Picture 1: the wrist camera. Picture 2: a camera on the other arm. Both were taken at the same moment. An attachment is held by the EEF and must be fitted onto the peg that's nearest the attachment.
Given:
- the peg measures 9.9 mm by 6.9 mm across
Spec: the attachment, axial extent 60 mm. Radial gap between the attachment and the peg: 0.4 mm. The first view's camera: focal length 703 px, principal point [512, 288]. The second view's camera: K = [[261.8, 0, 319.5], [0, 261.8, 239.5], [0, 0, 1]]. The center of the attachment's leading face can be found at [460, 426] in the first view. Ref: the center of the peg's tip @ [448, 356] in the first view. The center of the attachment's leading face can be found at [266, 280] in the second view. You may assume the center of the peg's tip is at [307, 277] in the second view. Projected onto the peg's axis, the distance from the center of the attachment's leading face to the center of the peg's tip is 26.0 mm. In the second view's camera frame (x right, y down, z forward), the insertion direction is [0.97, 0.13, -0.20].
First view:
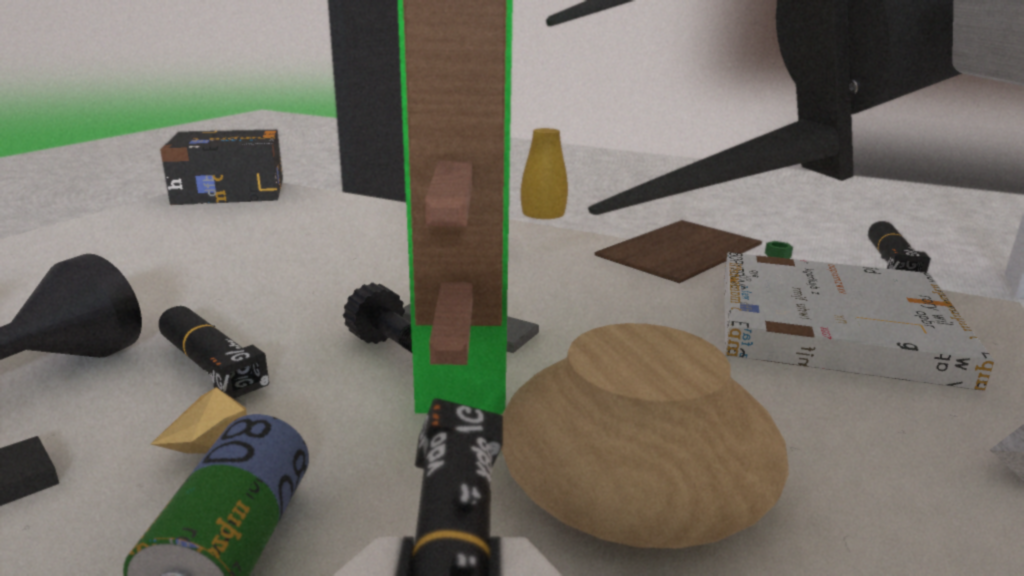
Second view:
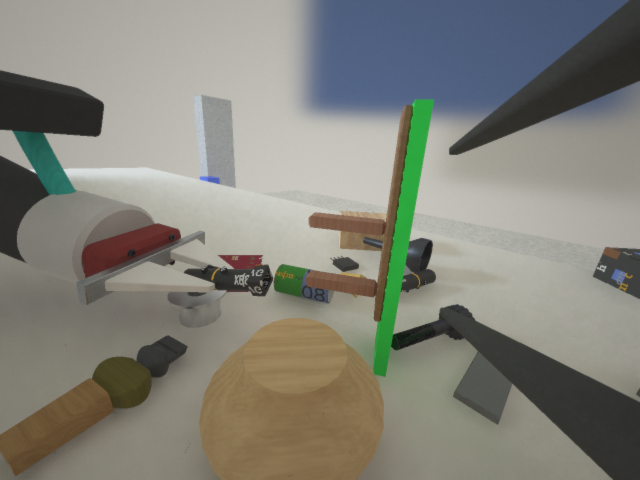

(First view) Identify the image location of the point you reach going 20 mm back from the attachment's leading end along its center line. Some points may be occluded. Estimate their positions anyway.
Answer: [455, 494]

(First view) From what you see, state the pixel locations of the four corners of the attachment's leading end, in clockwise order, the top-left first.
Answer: [433, 396], [504, 414], [485, 455], [417, 438]

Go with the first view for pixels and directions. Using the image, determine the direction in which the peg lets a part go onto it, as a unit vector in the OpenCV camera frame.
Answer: [-0.02, -0.39, 0.92]

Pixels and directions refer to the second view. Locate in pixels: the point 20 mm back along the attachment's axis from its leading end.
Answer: [239, 279]

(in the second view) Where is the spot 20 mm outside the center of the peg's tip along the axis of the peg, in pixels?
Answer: [278, 272]

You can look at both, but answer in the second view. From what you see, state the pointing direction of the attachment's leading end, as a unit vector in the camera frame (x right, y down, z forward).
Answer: [0.97, -0.02, -0.25]

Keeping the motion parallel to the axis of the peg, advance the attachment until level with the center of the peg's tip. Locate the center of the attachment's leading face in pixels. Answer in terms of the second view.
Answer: [305, 286]

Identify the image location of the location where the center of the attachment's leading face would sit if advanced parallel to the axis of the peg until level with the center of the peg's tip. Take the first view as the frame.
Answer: [465, 370]

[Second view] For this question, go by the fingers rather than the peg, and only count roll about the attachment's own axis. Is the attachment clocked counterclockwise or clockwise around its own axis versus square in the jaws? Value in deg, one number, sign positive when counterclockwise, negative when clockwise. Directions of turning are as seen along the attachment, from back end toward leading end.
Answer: -18

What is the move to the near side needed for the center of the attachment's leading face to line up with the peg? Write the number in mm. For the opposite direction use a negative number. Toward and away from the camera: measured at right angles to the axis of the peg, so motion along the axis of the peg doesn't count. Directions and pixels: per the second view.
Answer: -1.9

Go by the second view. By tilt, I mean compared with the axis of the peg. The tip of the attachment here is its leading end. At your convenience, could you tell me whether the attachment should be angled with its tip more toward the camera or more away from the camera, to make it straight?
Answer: Away

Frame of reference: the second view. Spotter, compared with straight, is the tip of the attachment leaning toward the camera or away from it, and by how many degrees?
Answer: Toward the camera, 4°

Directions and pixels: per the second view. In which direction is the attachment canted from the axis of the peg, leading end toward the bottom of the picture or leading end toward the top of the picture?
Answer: Up

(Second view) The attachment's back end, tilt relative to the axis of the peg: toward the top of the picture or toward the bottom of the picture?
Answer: Down

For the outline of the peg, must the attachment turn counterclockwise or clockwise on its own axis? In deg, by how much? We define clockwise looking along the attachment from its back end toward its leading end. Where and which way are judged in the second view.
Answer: Counterclockwise, 18°
